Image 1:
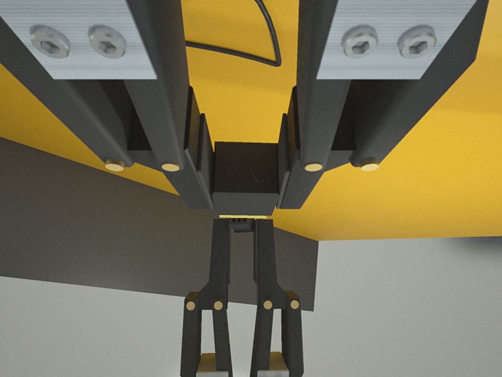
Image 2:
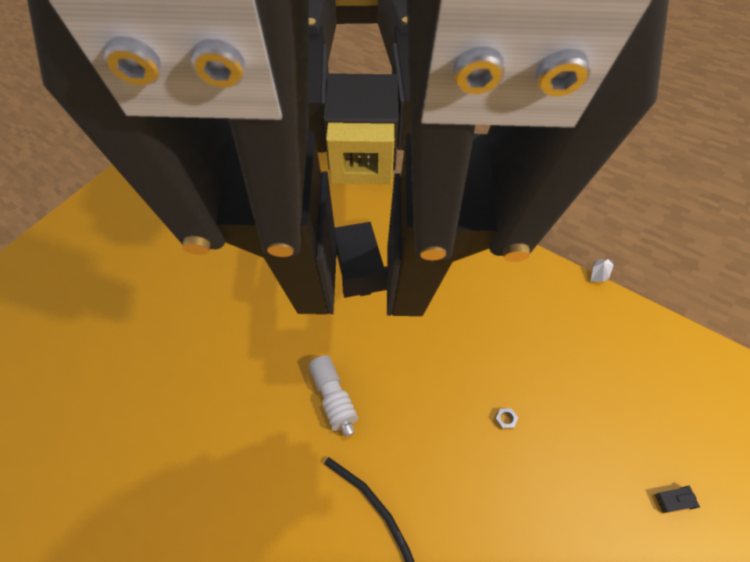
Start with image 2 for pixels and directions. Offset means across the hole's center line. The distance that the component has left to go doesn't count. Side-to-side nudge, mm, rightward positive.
2 mm
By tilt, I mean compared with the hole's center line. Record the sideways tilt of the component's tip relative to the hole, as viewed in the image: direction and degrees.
Left, 14°
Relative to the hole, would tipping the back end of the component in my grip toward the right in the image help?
No
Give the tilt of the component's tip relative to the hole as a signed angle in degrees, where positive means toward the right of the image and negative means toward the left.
-14°
